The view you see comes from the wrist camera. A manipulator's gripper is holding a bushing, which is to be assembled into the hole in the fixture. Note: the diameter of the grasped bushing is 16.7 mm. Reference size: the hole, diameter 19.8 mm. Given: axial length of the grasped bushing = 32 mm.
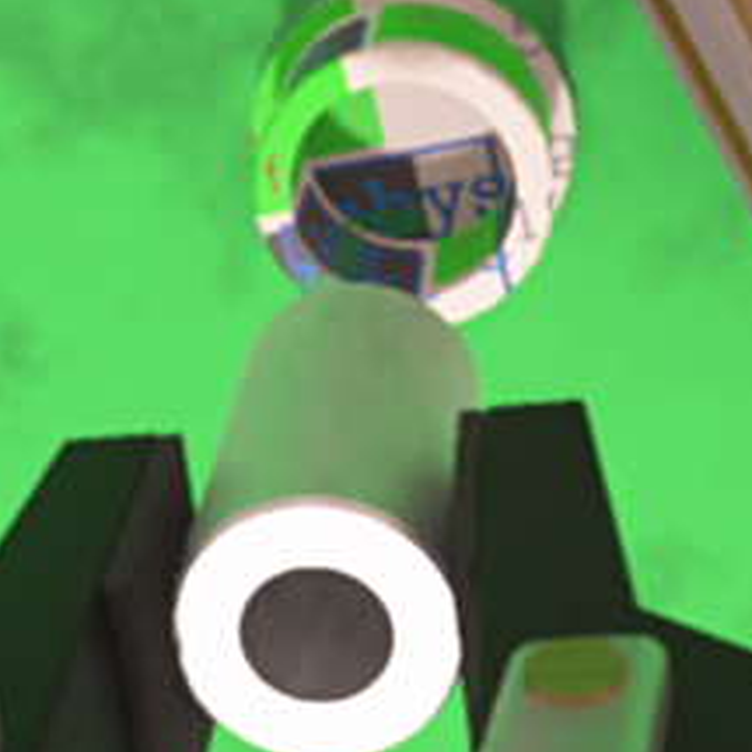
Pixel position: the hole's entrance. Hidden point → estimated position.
(402, 192)
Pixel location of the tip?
(360, 394)
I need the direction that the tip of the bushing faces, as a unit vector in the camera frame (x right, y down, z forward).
[0.08, -0.32, 0.94]
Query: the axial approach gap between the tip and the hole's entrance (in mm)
35.9 mm
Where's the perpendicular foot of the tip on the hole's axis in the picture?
(372, 360)
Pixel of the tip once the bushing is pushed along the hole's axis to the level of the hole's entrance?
(392, 220)
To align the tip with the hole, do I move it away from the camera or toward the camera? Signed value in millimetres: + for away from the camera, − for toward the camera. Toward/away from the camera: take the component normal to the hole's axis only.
-2.7
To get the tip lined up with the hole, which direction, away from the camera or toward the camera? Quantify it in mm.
toward, 2.7 mm
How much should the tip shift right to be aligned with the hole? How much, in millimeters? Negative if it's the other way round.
+0.4
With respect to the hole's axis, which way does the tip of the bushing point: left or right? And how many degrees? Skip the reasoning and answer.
0°
